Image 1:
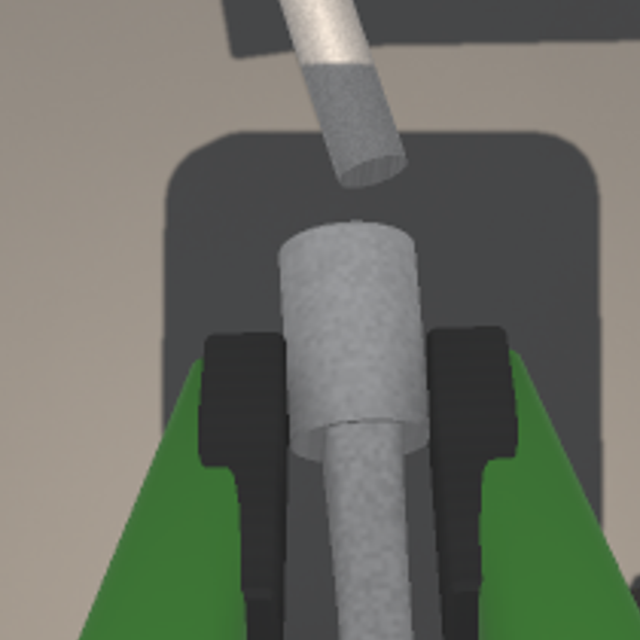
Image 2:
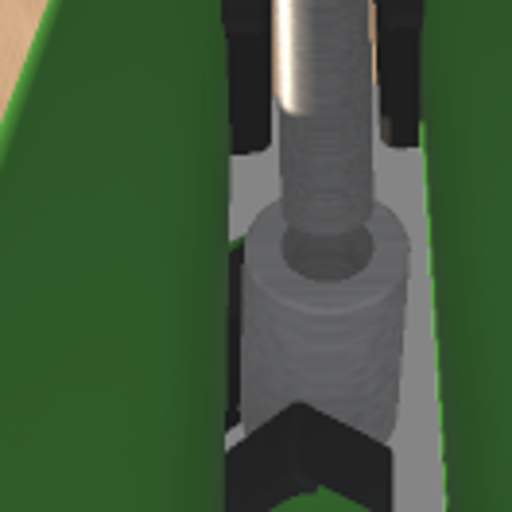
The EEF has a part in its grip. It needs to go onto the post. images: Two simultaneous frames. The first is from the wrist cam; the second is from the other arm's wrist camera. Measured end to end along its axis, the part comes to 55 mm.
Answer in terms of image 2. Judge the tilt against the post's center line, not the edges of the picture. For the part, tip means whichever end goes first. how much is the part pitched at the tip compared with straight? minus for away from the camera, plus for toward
+13°
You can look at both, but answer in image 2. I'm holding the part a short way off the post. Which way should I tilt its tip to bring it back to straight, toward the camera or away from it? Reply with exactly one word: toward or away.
away
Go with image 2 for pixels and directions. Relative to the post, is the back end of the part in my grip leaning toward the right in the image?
No
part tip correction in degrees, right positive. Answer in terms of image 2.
-3
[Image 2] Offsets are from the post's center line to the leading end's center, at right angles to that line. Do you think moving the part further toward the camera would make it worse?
No
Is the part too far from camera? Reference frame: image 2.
Yes
